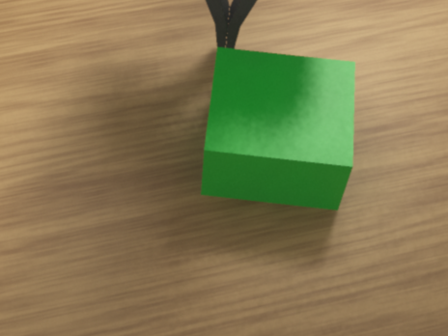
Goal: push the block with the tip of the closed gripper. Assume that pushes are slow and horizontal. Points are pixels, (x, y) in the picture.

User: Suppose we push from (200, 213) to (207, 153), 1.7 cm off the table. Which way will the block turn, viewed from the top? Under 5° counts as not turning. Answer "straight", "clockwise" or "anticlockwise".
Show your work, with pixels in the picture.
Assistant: In the picture, it goes mostly up.
The center of mass is at (277, 128). Projected to the push's height, it's at (276, 133).
The push's line passes left of the center of mass.
Pushing up, left of the center of mass, turns it clockwise.
Answer: clockwise
